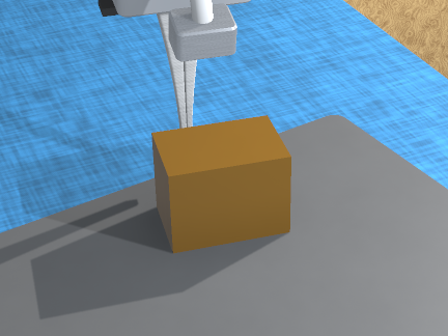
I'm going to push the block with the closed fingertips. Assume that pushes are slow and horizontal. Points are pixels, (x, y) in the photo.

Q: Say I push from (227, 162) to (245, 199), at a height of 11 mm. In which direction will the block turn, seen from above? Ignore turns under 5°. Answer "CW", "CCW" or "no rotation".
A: CW
